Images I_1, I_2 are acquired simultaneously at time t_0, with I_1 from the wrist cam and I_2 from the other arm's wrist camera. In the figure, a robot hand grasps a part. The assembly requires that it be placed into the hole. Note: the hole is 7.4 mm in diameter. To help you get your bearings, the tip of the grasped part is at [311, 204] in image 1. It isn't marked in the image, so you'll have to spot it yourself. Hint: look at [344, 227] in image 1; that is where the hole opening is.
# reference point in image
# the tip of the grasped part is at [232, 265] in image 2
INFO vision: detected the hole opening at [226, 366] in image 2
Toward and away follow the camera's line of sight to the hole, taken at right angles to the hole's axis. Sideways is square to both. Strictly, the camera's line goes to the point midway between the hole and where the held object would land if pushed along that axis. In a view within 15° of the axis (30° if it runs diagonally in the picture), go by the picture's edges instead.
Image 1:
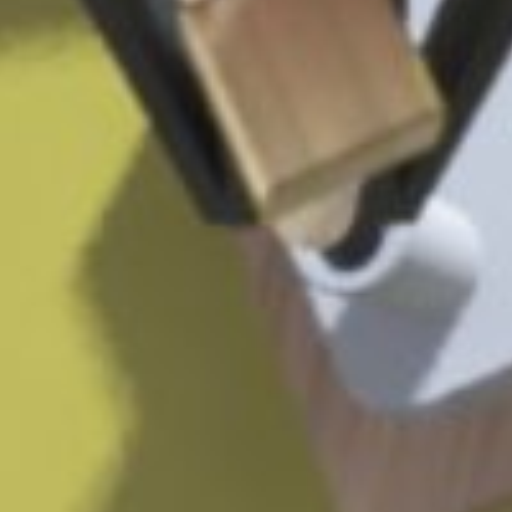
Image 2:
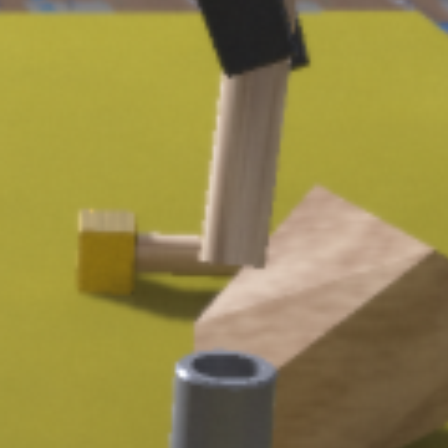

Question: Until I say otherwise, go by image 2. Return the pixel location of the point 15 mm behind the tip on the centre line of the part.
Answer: [250, 120]
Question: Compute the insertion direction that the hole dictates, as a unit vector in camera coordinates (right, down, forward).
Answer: [-0.06, 0.96, 0.29]
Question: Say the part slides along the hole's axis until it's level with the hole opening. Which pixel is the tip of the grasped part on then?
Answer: [225, 363]
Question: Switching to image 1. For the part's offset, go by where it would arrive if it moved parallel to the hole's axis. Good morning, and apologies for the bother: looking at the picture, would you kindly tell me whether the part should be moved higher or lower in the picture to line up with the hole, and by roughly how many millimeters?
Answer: Lower, by 1 mm
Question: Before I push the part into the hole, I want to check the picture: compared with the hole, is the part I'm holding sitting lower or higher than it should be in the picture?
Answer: higher
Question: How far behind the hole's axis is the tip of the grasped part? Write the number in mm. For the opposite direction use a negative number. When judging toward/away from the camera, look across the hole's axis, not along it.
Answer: -1
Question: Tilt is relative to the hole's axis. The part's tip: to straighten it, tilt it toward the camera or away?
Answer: Toward, by 17.6°.
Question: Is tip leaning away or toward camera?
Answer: away
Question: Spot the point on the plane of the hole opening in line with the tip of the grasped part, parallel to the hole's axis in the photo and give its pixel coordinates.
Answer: [354, 223]
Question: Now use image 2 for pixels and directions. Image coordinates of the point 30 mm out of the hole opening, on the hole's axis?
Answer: [246, 88]
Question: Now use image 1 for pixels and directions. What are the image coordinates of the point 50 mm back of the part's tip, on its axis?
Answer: [311, 62]
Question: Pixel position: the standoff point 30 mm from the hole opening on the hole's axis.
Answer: [208, 169]
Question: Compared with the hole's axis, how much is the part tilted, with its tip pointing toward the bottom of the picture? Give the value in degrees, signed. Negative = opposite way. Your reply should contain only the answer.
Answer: 7.6
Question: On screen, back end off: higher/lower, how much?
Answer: Higher, 7.6°
